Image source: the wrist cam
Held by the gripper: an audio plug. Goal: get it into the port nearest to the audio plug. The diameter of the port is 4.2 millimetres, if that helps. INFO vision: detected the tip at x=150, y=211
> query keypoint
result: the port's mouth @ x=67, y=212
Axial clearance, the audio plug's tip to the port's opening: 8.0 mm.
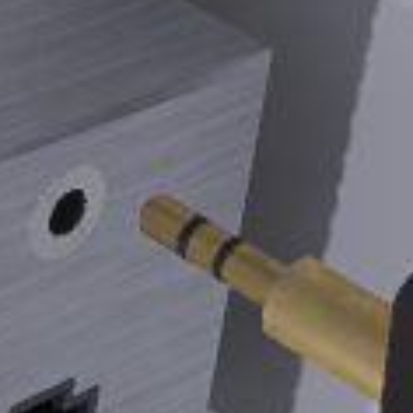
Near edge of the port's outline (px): x=54, y=204
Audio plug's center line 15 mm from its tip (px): x=301, y=303
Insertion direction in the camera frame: [-0.80, -0.48, 0.36]
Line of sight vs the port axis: 56°
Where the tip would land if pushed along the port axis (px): x=73, y=164
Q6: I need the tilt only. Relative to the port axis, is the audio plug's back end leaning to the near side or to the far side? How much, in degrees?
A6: Far side, 1°
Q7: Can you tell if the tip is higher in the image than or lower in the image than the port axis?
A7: Higher
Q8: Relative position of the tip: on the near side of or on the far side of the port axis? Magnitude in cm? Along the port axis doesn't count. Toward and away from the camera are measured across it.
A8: Near side, 0.3 cm
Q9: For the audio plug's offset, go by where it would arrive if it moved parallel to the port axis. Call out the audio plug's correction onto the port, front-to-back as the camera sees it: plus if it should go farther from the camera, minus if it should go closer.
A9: +3 mm
